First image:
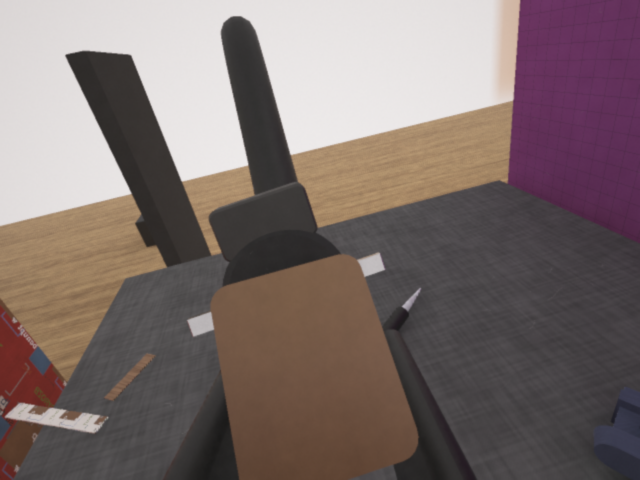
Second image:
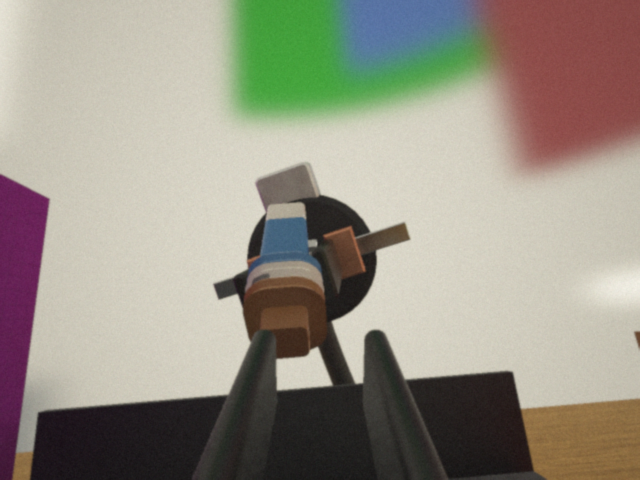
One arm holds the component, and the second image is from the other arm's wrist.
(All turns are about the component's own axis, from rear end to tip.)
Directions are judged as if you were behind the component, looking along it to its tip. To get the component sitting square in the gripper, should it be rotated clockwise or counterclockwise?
Clockwise
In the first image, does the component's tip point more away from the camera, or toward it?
Away
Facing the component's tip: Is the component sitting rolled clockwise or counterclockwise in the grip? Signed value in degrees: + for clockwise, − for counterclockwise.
+15.9
